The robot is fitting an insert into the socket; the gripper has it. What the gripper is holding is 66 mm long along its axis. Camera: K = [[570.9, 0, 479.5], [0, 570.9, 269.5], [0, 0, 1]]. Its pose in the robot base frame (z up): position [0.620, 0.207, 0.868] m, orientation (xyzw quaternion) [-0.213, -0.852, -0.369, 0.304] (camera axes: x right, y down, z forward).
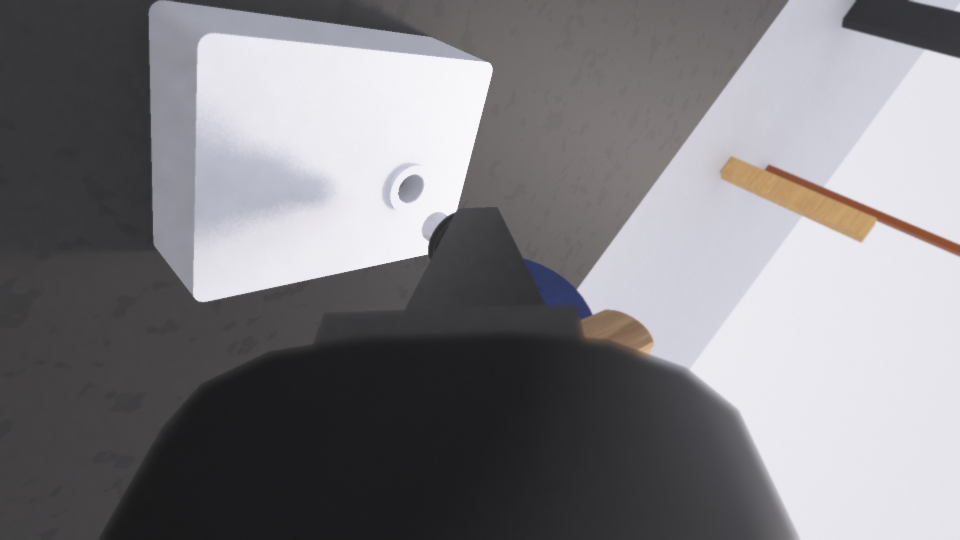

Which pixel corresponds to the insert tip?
(433, 225)
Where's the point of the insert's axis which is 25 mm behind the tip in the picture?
(495, 270)
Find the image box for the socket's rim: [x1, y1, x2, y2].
[398, 175, 423, 203]
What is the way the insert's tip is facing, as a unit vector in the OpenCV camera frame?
[-0.68, -0.50, 0.54]
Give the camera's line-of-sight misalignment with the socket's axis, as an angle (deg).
47
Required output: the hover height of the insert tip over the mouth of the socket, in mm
15.2
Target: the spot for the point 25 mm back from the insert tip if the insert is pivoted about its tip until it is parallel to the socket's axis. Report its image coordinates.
(495, 270)
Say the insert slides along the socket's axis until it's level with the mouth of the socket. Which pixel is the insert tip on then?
(400, 201)
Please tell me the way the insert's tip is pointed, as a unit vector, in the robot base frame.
[0.00, 0.00, -1.00]
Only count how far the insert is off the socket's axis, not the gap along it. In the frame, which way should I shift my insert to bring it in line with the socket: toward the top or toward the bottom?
top
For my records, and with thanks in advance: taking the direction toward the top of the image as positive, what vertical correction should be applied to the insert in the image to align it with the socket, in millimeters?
+4.8 mm
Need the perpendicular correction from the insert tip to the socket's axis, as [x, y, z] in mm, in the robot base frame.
[-4.6, -1.5, 0.0]
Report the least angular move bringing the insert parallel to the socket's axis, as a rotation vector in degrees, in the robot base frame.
[0, 0, 0]
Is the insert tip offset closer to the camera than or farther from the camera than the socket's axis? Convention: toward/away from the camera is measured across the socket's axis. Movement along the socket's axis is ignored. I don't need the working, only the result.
Closer
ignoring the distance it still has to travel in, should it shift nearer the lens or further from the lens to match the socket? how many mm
further from the lens, 0.8 mm
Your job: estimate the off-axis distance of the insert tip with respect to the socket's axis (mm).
4.8
